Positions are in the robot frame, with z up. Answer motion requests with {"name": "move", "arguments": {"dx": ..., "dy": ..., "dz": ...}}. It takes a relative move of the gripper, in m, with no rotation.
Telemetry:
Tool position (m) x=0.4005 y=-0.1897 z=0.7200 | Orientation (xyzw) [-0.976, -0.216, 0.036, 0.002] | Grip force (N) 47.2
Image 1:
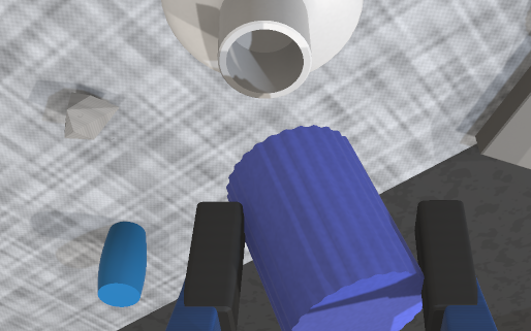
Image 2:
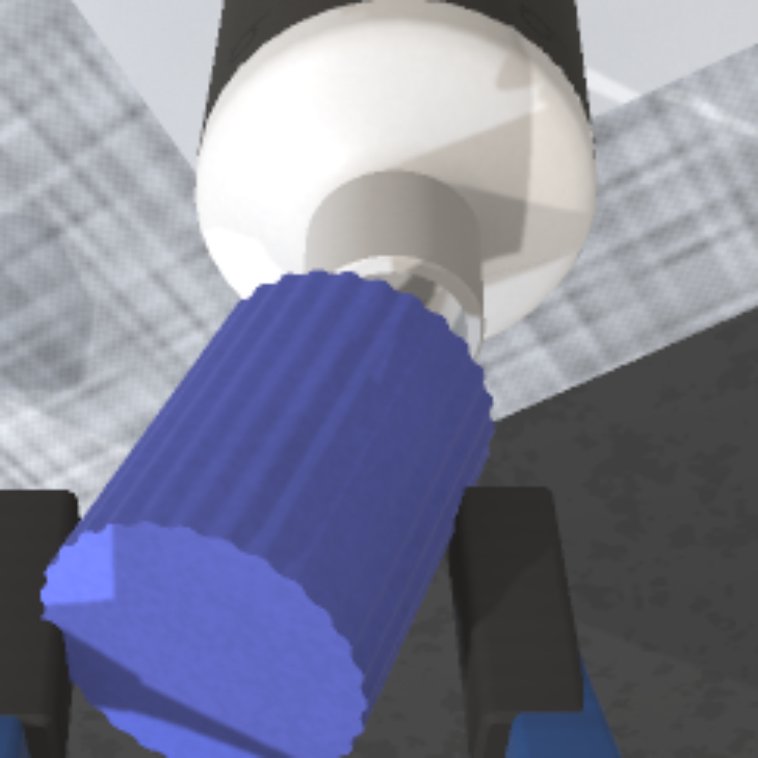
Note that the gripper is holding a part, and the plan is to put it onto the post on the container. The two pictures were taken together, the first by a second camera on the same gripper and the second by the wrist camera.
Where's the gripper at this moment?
x=0.4005 y=-0.1897 z=0.7200
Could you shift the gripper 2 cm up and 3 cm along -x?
{"name": "move", "arguments": {"dx": -0.0300, "dy": 0.0000, "dz": 0.0200}}
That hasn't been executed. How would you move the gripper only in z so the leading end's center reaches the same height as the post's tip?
{"name": "move", "arguments": {"dx": 0.0000, "dy": 0.0000, "dz": -0.0184}}
